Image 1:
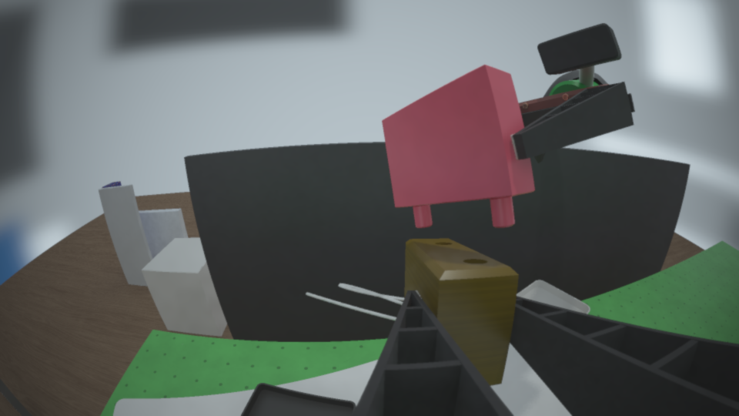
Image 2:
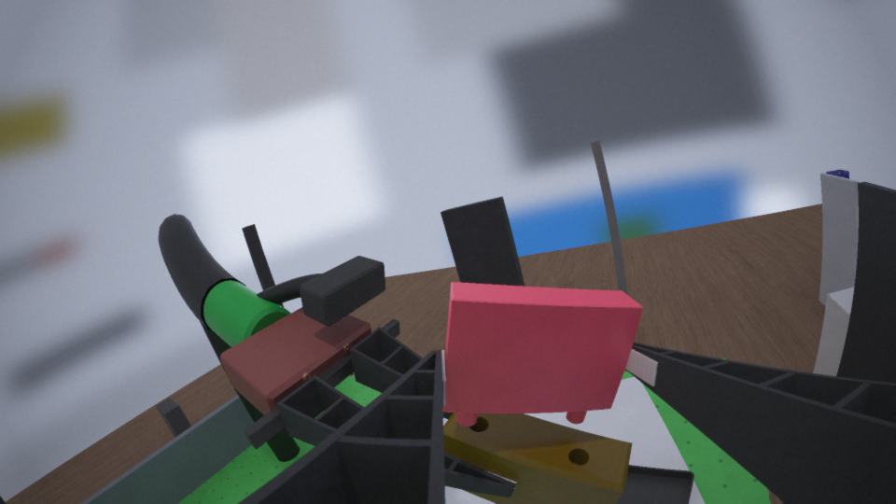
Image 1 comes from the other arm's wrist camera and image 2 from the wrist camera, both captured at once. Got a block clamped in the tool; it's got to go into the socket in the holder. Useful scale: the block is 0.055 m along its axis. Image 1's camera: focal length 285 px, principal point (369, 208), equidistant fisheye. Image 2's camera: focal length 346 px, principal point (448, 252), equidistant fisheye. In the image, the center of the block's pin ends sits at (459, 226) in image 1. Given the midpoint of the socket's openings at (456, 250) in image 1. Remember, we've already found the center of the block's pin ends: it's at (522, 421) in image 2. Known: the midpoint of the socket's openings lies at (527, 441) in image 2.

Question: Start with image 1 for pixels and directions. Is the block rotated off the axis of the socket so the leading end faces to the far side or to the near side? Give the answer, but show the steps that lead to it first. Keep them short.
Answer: Leading end at (459, 226)
50 mm back along its center line: (439, 108)
If it were straight, that would be at (456, 108)
The difference has a component of 1.7 px to the near side
At about 0.74 px/mm, that's 1.7 / 0.74 = 2.3 mm
Its rear end leans asin(2.3 / 50) = 3° that way, so its leading end points to the far side
=> far side

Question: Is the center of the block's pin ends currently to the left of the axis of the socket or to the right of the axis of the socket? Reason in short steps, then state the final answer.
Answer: Leading end at (459, 226), socket at (456, 250)
Gap along the axis ≈ 10.9 mm
Pushed straight in, it lands at (458, 252)
Its miss has a component of 1.6 px right
Scale that way ≈ 2.32 px/mm
Offset = 1.6 / 2.32 = 0.7 mm
=> right

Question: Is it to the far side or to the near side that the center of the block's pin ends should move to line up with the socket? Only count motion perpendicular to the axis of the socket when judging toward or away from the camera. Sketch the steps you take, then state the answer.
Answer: Image 1: leading end at (459, 226), socket at (456, 250)
Image 2: leading end at (522, 421), socket at (527, 441)
Let g be the gap along the axis, d the offset away from image 1's camera, and s the offset to the right in image 1
s ≈ 0.7 mm
In image 1 it looks 10.1 mm out along the axis: 0.99 g + 0.17 d = 10.1
In image 2 it looks -4.1 mm across the axis (right is positive): 0.9 d - 0.44 s = -4.1
Solving: g = 10.9 mm, d = -4.2 mm
=> far side

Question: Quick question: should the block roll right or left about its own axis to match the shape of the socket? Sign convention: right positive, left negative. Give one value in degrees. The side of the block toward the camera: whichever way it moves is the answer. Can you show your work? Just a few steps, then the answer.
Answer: Across its leading end, its midline runs from (419, 226) to (512, 225)
Matched to the socket, that would run from (442, 222) to (483, 233)
So it's rolled about 29° right
=> -29

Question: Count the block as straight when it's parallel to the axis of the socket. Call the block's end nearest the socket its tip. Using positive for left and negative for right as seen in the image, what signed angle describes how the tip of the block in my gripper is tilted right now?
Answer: -8°

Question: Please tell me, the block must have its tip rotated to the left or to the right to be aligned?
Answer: To the left.
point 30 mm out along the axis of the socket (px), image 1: (457, 181)
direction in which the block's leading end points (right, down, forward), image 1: [0.15, 0.99, 0.02]
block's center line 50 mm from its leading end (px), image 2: (547, 308)
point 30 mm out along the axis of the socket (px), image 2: (539, 392)
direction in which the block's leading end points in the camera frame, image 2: [-0.07, 0.97, 0.25]
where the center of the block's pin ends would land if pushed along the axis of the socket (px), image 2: (518, 437)
